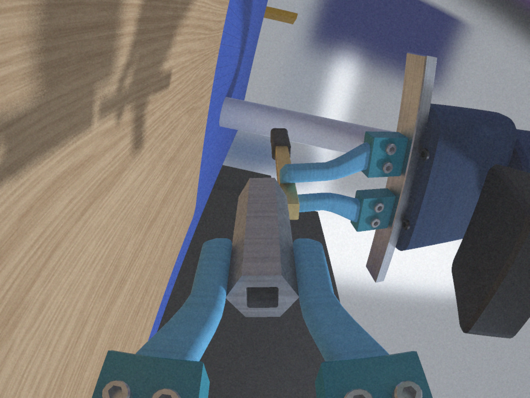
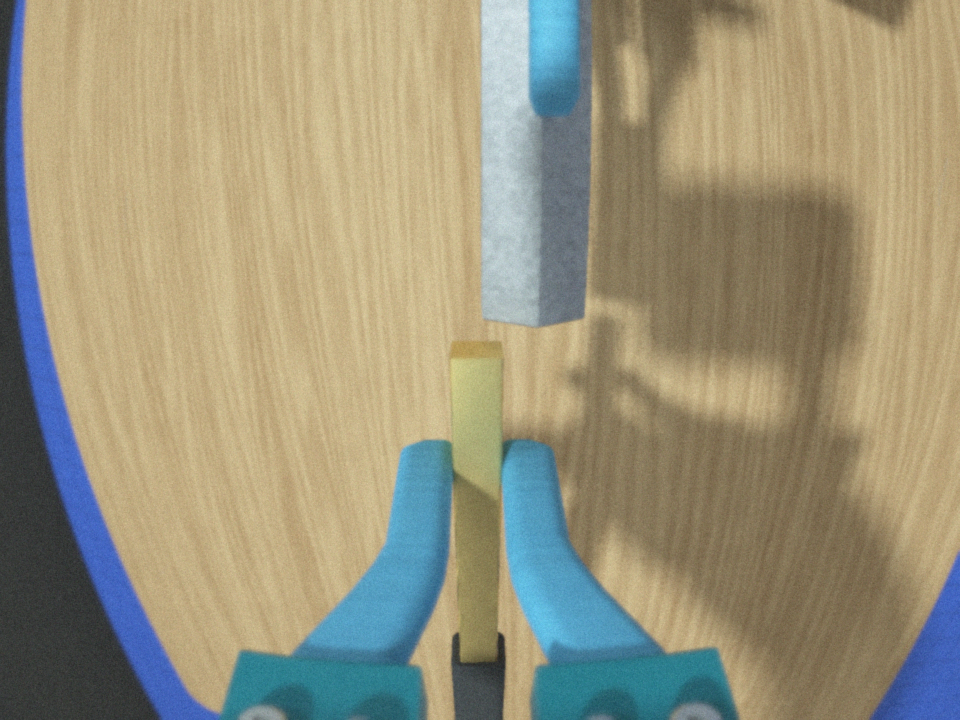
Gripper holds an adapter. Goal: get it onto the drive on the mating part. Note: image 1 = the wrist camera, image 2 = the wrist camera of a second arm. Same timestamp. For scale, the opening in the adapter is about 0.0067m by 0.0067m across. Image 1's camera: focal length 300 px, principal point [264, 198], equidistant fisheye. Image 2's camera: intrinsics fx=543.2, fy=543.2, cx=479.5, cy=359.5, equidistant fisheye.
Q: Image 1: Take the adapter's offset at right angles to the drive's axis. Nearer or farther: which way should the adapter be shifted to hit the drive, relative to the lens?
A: Farther
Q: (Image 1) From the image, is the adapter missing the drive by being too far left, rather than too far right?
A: Yes
